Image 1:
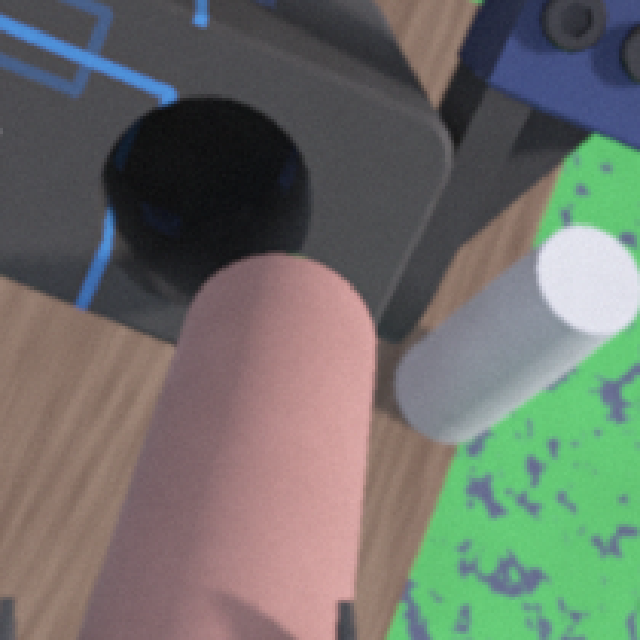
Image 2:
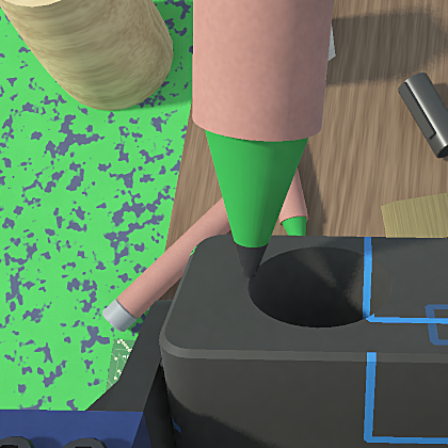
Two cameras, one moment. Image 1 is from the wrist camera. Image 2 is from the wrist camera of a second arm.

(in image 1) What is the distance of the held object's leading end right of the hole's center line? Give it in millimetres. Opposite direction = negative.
+8
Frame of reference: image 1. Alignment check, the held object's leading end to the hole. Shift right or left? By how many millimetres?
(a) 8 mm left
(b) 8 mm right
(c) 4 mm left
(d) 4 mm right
a
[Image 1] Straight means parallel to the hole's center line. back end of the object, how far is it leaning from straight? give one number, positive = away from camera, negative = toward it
+2°
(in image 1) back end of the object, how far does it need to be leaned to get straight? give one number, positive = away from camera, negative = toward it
-2°
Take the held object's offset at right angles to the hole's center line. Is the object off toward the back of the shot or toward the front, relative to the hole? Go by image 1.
Toward the back
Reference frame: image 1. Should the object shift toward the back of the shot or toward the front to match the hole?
Toward the front
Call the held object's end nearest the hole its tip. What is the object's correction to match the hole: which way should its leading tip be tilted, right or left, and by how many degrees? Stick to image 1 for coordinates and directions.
Left, 7 degrees
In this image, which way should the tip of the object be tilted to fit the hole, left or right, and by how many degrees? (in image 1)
Left, 7 degrees
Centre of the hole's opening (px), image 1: (204, 204)
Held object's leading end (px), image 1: (296, 260)
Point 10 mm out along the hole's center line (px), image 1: (205, 234)
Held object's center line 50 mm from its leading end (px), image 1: (246, 497)
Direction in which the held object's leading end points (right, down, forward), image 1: [0.13, -0.46, 0.88]
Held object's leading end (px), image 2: (249, 275)
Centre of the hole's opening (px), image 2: (320, 283)
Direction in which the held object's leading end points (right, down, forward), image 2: [-0.11, 0.89, 0.44]
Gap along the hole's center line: 0 mm
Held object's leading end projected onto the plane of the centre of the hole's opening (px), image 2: (249, 276)
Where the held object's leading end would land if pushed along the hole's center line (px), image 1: (296, 259)
